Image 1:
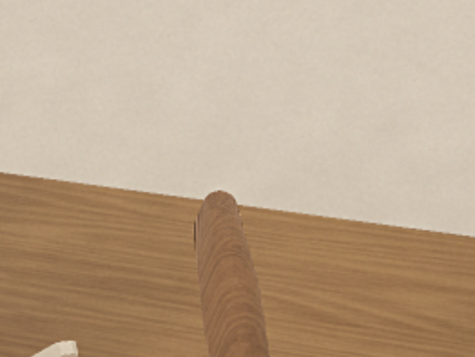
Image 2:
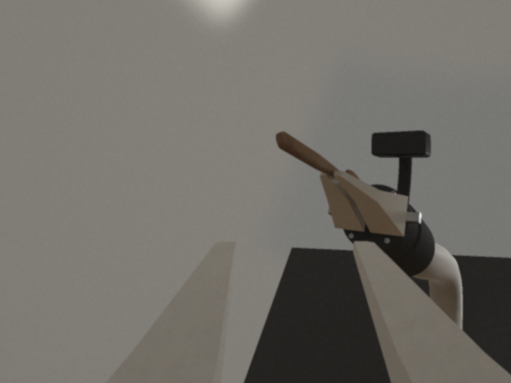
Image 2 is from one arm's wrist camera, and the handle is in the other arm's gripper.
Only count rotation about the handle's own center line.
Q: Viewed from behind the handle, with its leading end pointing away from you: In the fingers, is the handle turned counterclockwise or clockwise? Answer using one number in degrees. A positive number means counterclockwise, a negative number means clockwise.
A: -21
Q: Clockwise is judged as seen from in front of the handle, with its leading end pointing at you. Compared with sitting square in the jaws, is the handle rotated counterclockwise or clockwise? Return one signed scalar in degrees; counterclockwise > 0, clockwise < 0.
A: +21
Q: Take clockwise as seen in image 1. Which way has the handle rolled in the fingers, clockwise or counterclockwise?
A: Clockwise
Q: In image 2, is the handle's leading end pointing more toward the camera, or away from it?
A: Toward
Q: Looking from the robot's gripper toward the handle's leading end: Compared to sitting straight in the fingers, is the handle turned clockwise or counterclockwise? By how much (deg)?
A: 21° clockwise
